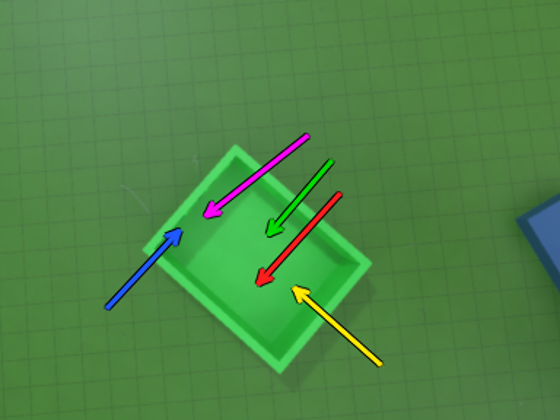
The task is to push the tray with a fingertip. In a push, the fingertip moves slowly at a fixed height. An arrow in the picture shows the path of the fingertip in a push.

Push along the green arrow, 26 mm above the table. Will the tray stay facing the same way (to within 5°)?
Yes.
